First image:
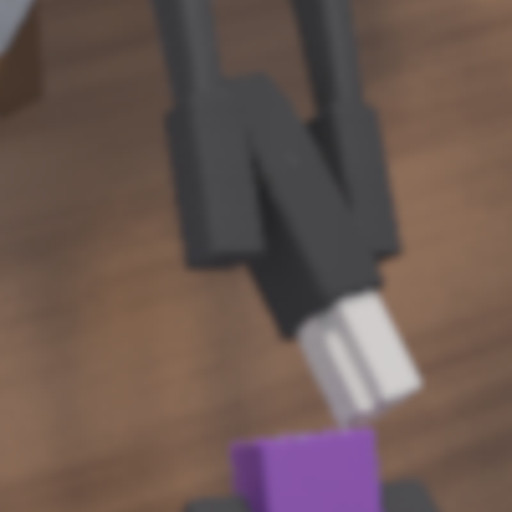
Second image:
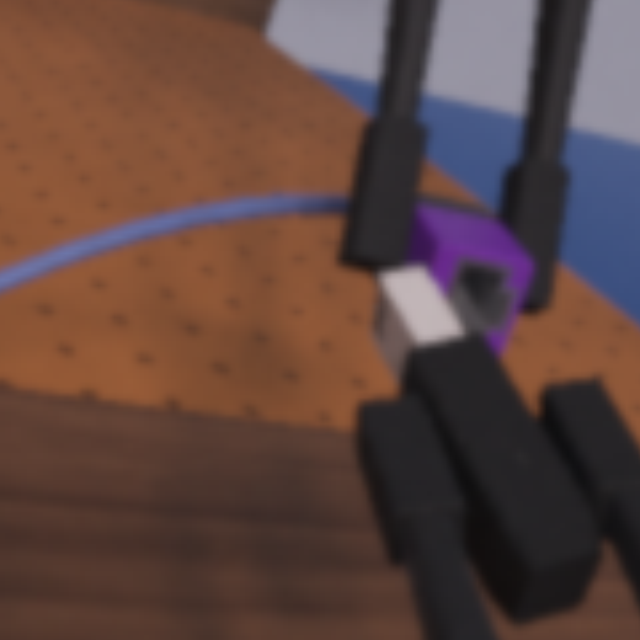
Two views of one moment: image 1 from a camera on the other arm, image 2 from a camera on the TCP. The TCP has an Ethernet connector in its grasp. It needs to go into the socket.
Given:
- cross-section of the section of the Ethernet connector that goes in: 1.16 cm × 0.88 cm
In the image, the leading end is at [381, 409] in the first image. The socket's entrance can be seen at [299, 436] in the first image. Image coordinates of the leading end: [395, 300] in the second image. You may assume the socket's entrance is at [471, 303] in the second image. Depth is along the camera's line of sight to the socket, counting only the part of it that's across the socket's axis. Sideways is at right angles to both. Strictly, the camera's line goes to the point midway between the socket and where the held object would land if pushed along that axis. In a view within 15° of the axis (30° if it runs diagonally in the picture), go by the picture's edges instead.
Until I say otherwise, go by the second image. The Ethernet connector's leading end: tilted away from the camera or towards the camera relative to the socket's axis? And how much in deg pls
Towards, 21 deg

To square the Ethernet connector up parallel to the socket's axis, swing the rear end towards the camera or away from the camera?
Towards

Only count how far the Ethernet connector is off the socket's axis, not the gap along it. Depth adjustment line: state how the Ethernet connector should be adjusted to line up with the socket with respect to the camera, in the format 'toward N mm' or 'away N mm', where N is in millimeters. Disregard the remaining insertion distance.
away 8.9 mm

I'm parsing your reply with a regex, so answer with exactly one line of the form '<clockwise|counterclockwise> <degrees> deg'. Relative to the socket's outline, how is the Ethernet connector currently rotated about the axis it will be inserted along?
counterclockwise 17 deg

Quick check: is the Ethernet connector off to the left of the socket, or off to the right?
It's off to the left.
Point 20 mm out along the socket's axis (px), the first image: [283, 290]
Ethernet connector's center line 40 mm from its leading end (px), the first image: [260, 166]
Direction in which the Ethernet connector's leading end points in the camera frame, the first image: [0.35, 0.84, -0.41]
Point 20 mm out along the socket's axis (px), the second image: [514, 367]
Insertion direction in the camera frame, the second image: [-0.06, -0.31, 0.95]
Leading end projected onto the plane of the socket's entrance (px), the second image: [390, 292]
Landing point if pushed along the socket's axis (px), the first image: [383, 426]

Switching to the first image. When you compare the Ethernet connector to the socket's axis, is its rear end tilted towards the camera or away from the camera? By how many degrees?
Away, 9 deg
